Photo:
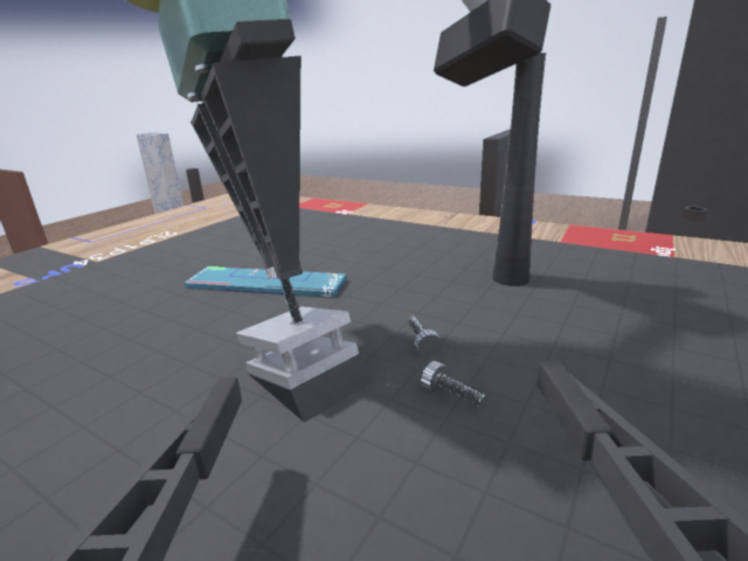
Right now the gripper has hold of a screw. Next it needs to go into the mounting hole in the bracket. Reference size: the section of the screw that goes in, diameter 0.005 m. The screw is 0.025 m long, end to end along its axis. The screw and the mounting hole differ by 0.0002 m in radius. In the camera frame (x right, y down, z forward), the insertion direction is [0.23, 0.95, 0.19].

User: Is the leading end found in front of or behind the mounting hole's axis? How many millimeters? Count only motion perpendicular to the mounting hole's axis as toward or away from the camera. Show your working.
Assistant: Leading end at (298, 322), mounting hole at (296, 322)
Gap along the axis ≈ 0.4 mm
Pushed straight in, it lands at (298, 323)
Its miss has a component of 2.2 px toward the viewer
Scale that way ≈ 0.56 px/mm
Offset = 2.2 / 0.56 = 3.9 mm
Answer: in front, 3.9 mm
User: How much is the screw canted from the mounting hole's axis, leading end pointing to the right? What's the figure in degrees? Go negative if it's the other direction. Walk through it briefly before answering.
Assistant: Leading end at (298, 322)
10 mm back along its center line: (291, 300)
If it were straight, that would be at (292, 300)
The difference has a component of 0.8 px to the left
At about 2.44 px/mm, that's 0.8 / 2.44 = 0.3 mm
Its back end leans asin(0.3 / 10) = 2° that way, so its leading end points to the right
Answer: 2
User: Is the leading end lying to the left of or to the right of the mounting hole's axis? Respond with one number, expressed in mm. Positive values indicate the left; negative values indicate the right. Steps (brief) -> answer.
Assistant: Leading end at (298, 322), mounting hole at (296, 322)
Gap along the axis ≈ 0.4 mm
Pushed straight in, it lands at (298, 323)
Its miss has a component of 1.9 px to the right
Scale that way ≈ 2.4 px/mm
Offset = 1.9 / 2.4 = 0.8 mm
Answer: -0.8
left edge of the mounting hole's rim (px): (289, 323)
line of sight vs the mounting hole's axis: 76°
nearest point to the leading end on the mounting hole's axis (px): (295, 321)
